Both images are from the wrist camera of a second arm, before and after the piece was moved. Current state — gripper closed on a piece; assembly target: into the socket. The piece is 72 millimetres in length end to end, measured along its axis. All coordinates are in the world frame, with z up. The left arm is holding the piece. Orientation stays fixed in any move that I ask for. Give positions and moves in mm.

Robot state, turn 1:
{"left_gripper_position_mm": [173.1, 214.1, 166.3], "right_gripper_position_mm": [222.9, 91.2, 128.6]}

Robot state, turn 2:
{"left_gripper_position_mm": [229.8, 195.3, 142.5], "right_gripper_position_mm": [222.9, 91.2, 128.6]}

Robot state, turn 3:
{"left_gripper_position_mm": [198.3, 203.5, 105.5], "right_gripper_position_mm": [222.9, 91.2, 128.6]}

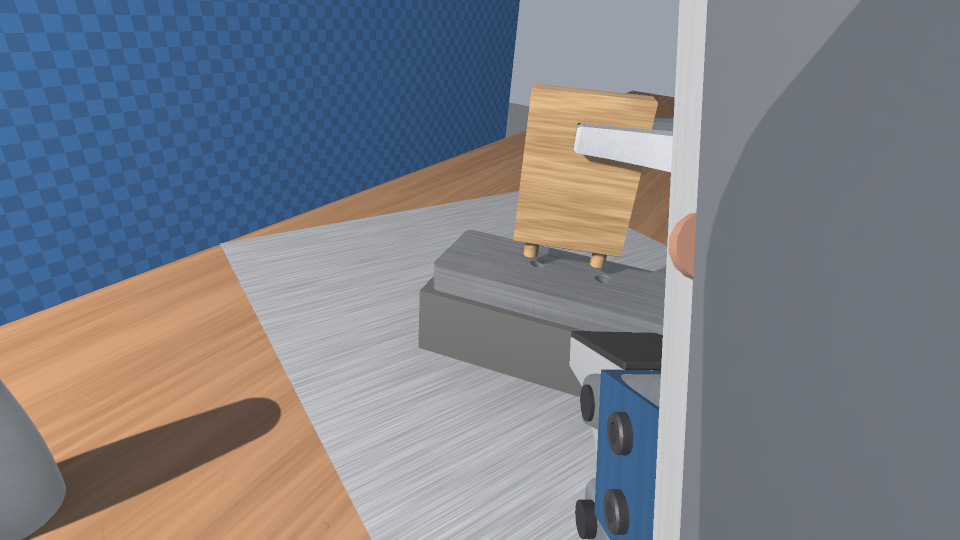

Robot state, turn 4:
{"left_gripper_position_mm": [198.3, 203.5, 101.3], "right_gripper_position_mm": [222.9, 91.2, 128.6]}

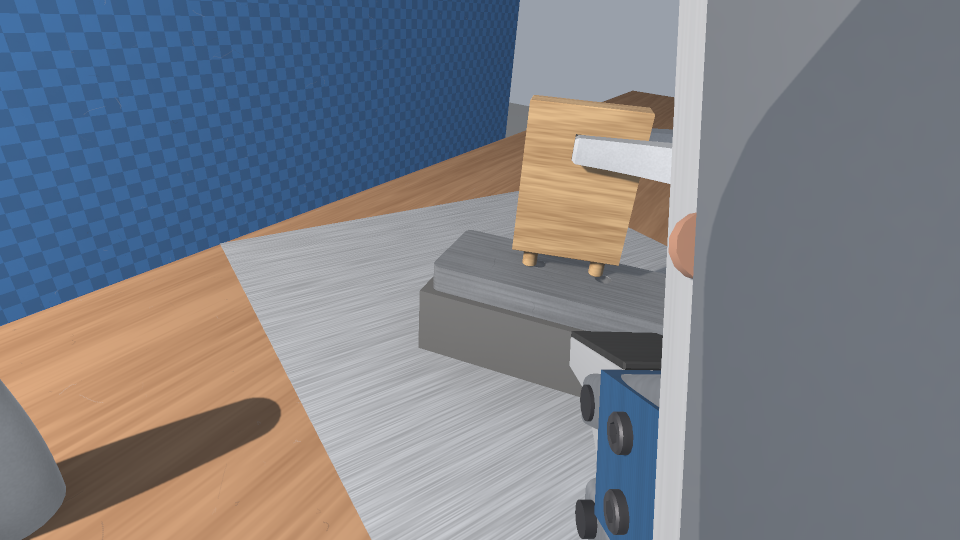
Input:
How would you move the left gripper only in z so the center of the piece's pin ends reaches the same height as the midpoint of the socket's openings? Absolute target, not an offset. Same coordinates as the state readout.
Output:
[198.3, 203.5, 101.1]
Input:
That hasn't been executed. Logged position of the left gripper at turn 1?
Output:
[173.1, 214.1, 166.3]
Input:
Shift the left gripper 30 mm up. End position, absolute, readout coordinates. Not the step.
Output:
[198.3, 203.5, 131.3]
